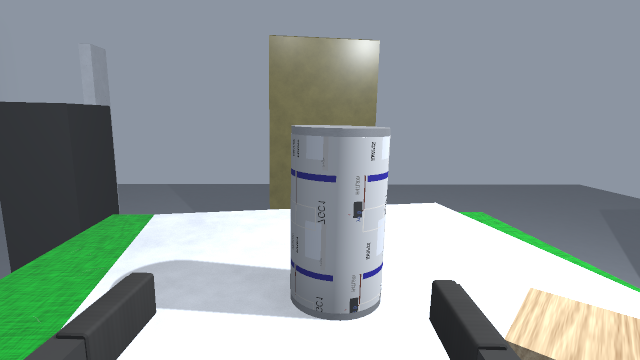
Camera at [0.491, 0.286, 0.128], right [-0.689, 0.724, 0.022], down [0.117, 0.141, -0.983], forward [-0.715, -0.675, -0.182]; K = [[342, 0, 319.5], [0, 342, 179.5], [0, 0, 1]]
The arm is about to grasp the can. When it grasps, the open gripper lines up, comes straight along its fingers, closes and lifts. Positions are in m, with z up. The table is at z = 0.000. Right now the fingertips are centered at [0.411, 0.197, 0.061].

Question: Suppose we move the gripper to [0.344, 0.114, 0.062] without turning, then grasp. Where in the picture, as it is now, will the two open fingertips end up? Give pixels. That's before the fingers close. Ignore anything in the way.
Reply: [207, 212] and [359, 215]

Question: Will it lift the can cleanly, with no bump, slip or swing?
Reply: No.
